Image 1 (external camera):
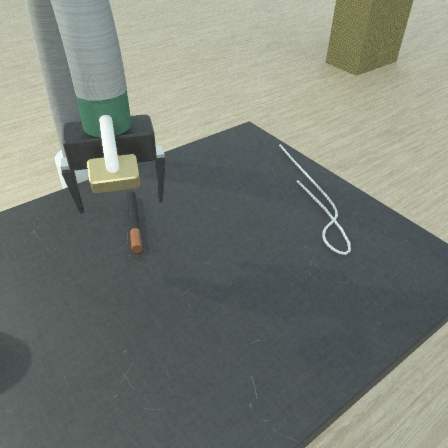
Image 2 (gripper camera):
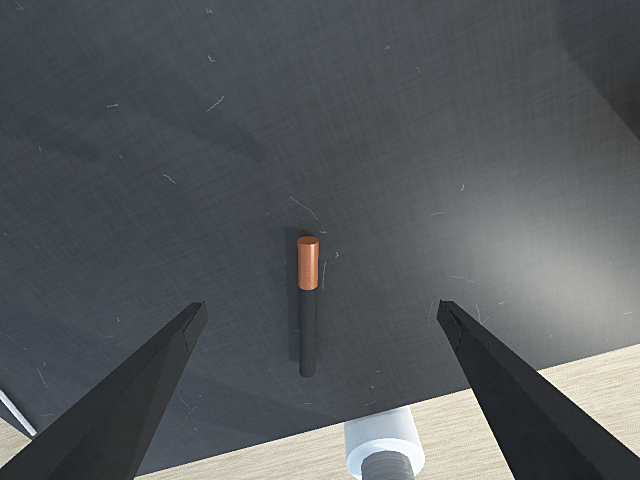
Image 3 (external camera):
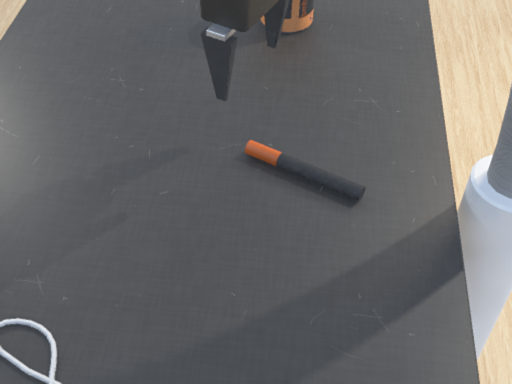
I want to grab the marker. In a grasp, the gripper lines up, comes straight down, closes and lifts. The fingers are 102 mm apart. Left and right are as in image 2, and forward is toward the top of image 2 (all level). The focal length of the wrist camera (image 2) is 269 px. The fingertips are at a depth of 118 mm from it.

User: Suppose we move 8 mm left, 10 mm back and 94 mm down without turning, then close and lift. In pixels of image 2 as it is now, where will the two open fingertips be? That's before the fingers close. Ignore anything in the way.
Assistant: (246, 243) and (377, 242)

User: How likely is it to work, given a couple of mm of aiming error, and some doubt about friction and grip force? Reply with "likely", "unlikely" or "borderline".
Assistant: likely
